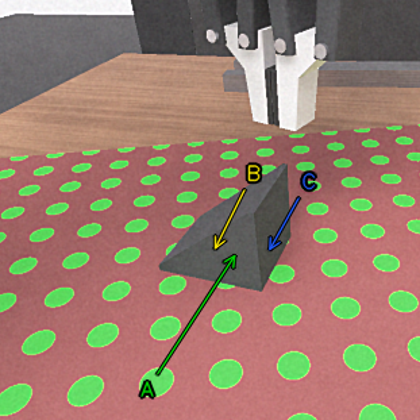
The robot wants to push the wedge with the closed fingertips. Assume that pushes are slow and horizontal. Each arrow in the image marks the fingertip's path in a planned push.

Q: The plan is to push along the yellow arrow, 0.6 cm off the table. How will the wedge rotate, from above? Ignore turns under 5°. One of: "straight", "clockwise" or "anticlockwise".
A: anticlockwise

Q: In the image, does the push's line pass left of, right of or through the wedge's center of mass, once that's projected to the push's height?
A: Left of it

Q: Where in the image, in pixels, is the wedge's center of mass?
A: [238, 231]

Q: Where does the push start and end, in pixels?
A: From [244, 189] to [215, 248]
